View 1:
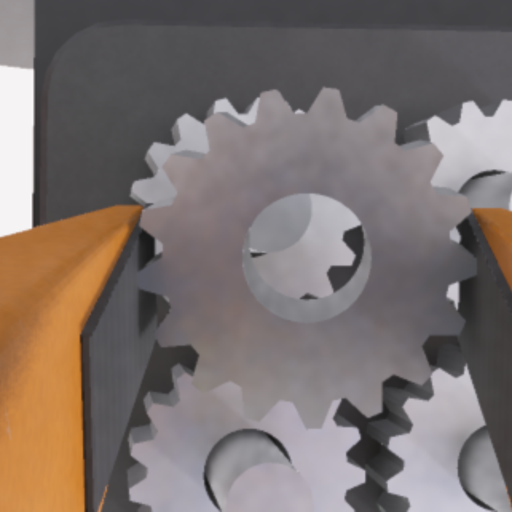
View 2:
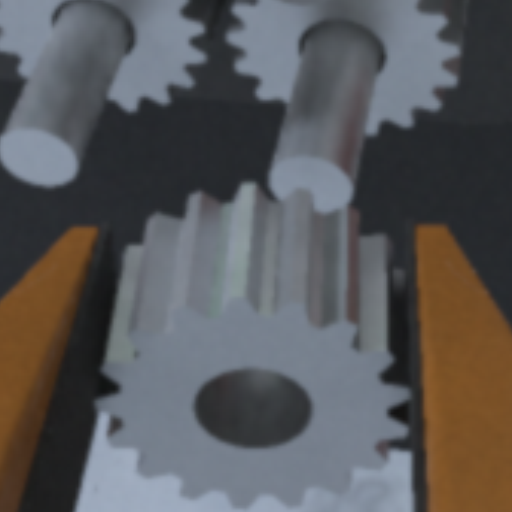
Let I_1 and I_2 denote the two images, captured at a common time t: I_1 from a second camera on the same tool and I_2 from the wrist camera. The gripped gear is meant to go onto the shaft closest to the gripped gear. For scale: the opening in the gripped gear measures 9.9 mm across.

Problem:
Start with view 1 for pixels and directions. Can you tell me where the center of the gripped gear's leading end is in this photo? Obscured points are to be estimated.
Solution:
[306, 242]
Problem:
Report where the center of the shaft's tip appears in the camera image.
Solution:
[268, 208]
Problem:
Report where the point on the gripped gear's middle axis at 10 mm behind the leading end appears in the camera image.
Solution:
[306, 254]
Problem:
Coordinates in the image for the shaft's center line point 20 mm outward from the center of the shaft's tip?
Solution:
[298, 201]
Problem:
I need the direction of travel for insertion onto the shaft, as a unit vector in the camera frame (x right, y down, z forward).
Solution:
[-0.14, 0.09, 0.99]
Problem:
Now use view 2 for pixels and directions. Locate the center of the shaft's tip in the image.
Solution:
[310, 185]
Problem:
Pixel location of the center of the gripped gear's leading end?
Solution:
[263, 291]
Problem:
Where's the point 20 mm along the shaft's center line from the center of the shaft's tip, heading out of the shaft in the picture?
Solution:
[269, 359]
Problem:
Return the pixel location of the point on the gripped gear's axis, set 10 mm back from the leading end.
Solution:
[255, 382]
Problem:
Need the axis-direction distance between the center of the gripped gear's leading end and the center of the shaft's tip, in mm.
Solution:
15.4 mm
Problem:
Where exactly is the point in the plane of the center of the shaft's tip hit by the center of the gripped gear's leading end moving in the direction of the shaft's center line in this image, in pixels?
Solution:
[295, 161]
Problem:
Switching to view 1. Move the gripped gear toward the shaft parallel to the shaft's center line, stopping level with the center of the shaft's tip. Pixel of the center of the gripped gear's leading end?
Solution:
[282, 242]
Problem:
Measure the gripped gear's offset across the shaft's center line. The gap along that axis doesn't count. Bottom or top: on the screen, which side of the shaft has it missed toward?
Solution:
bottom
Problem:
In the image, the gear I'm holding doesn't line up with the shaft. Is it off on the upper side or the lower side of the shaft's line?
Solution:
lower
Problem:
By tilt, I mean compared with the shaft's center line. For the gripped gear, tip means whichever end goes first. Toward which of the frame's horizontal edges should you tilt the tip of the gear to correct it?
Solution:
Toward the bottom edge
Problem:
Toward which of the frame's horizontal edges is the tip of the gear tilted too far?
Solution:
Toward the top edge
